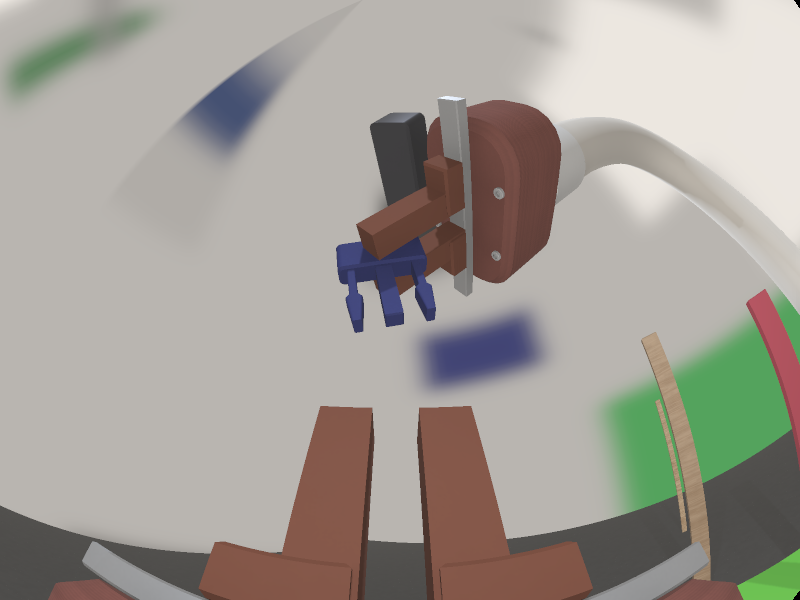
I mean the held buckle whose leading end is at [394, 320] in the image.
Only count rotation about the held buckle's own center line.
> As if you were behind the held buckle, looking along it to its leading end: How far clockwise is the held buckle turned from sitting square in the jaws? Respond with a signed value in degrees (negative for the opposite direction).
-8
